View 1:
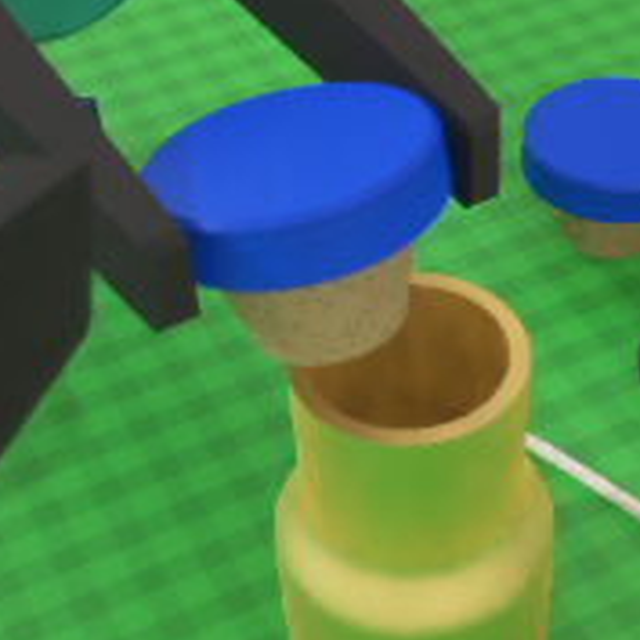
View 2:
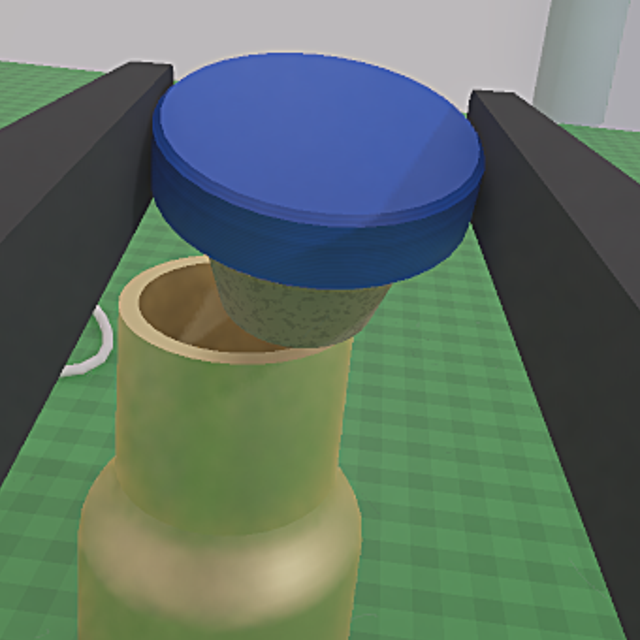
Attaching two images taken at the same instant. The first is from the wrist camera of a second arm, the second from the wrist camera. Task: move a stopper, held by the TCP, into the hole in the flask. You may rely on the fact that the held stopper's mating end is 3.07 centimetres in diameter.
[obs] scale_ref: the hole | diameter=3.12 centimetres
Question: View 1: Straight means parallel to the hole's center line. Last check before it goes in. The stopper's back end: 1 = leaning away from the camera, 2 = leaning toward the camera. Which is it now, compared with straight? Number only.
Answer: 1
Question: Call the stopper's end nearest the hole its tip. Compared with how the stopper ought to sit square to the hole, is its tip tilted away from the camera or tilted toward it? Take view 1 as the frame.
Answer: Toward it
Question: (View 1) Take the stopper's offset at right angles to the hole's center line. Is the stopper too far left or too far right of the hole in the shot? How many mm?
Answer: Left, 11 mm
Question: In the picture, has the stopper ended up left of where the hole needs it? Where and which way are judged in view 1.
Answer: Yes
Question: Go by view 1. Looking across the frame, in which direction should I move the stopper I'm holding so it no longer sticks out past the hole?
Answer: To the right.
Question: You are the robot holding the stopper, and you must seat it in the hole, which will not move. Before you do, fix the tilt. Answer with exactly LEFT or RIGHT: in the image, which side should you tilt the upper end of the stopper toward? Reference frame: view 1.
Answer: RIGHT
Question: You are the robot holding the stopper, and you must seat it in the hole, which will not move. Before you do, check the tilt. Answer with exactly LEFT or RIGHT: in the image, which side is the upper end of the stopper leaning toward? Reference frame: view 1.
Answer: LEFT
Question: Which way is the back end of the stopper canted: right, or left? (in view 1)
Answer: It's canted left.
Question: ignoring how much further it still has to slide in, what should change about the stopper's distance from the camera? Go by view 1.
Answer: make it closer
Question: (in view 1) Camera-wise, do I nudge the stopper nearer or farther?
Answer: nearer
